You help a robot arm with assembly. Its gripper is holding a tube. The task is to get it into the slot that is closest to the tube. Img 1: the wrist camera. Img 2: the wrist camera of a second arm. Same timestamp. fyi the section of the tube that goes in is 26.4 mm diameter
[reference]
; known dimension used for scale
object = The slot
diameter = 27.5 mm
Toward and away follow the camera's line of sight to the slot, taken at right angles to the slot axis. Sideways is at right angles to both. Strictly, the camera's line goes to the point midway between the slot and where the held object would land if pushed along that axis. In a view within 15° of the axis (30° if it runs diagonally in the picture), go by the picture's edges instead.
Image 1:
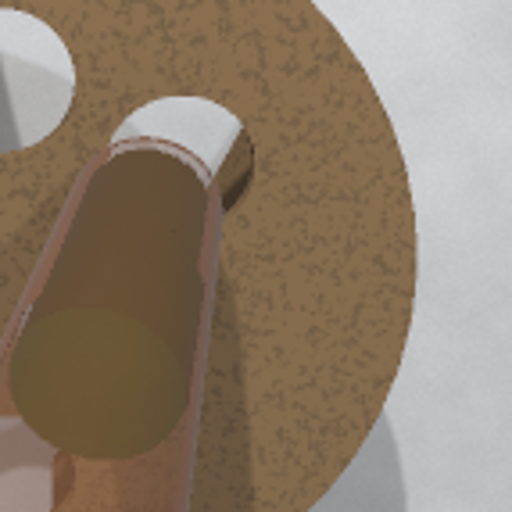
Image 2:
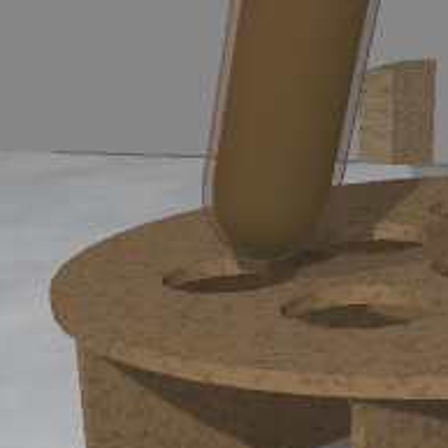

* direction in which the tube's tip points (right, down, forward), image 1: [0.25, -0.39, 0.89]
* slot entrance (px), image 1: (179, 168)
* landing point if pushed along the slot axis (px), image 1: (151, 180)
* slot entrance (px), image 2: (230, 274)
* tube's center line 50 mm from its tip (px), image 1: (114, 317)
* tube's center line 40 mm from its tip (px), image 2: (297, 41)
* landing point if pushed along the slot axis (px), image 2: (258, 273)
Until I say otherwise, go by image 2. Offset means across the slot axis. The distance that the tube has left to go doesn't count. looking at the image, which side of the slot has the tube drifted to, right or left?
right
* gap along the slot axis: 3.2 mm
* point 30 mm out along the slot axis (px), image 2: (224, 118)
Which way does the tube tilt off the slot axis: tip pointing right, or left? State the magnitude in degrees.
left, 12°
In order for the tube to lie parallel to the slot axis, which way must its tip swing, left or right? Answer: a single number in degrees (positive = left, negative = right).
-12
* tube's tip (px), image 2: (258, 257)
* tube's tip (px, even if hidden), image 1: (152, 185)
